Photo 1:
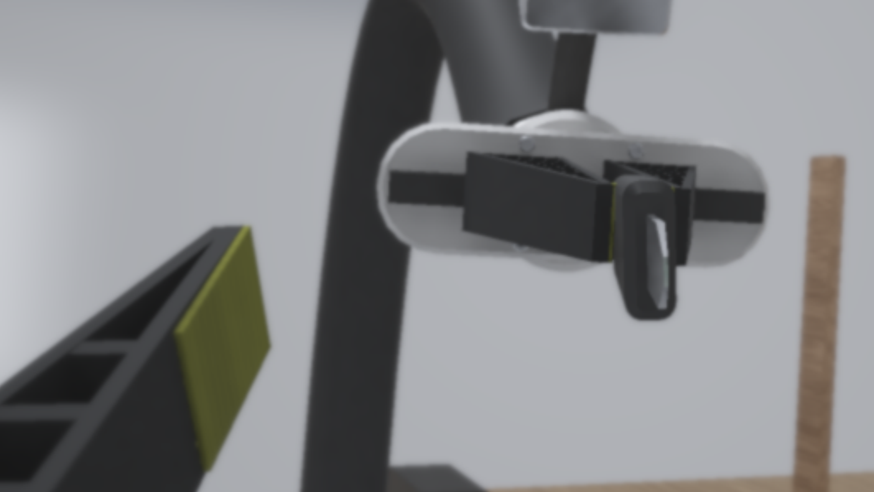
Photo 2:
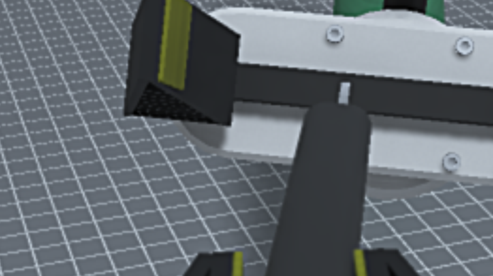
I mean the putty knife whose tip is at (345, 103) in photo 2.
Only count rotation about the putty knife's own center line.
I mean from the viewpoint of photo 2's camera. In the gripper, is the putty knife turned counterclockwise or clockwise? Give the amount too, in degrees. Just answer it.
clockwise, 5 degrees

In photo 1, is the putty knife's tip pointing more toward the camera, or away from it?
toward

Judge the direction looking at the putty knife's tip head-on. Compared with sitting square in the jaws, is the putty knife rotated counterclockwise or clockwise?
counterclockwise

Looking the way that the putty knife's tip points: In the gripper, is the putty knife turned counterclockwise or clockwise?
clockwise
